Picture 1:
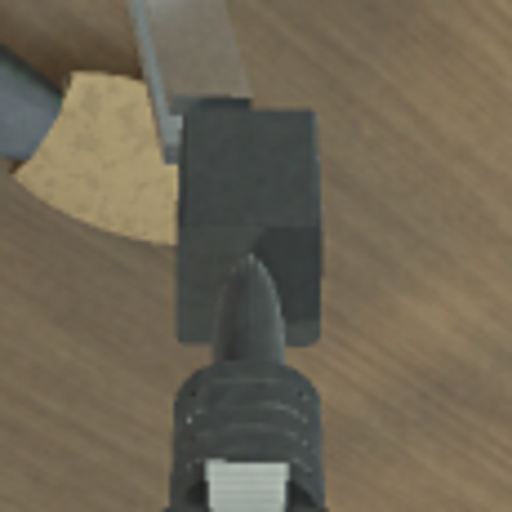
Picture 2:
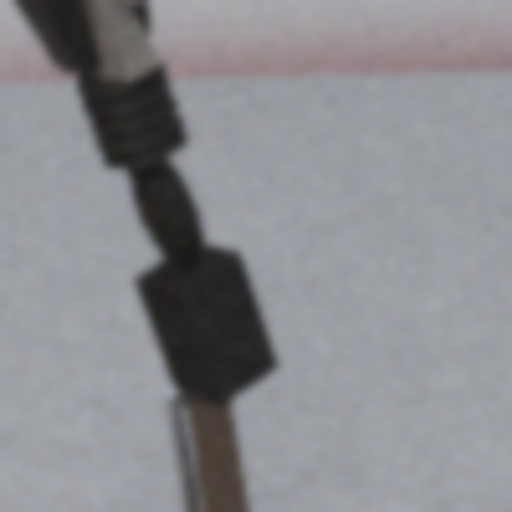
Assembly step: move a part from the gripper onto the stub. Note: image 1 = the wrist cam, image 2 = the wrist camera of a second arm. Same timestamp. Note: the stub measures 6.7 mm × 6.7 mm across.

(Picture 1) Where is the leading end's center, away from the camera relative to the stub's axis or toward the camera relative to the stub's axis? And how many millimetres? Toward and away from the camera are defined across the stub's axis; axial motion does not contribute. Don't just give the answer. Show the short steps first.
Picture 1: leading end at (249, 164), stub at (207, 131)
Picture 2: leading end at (226, 380), stub at (196, 391)
Let g be the gap along the axis, d the offset away from picture 1's camera, and s the offset to the right in picture 1
s ≈ 2.6 mm
In picture 1 it looks 3.5 mm out along the axis: 0.56 g + 0.83 d - 0.01 s = 3.5
In picture 2 it looks 0.9 mm out along the axis: 0.92 g - 0.28 d + 0.29 s = 0.9
Solving: g = 1.2 mm, d = 3.4 mm
Answer: 3.4 mm away
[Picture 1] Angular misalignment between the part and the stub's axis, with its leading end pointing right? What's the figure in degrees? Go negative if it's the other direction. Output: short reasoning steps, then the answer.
Leading end at (249, 164)
30 mm back along its center line: (247, 391)
If it were straight, that would be at (316, 401)
The difference has a component of 63.5 px left
At about 14.25 px/mm, that's 63.5 / 14.25 = 4.5 mm
Its back end leans asin(4.5 / 30) = 9° that way, so its leading end points right
Answer: 9
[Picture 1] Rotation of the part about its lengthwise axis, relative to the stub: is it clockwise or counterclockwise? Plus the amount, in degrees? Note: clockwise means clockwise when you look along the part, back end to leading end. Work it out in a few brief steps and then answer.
Across its leading end, its midline runs from (183, 164) to (315, 165)
Matched to the stub, that would run from (183, 157) to (315, 172)
So it's rolled about 7° counterclockwise
Answer: 7° counterclockwise
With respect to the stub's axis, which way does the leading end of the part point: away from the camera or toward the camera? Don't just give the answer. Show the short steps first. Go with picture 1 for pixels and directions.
Leading end at (249, 164)
30 mm back along its center line: (247, 391)
If it were straight, that would be at (316, 401)
The difference has a component of 23.6 px toward the camera
At about 10.57 px/mm, that's 23.6 / 10.57 = 2.2 mm
Its back end leans asin(2.2 / 30) = 4° that way, so its leading end points away from the camera
Answer: away
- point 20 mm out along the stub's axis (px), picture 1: (245, 278)
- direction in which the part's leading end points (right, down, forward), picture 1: [0.04, -0.61, 0.79]
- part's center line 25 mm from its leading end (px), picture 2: (168, 214)
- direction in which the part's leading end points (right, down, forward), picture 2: [0.32, 0.81, 0.50]
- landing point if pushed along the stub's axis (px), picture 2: (228, 387)
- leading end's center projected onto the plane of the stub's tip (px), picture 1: (247, 156)
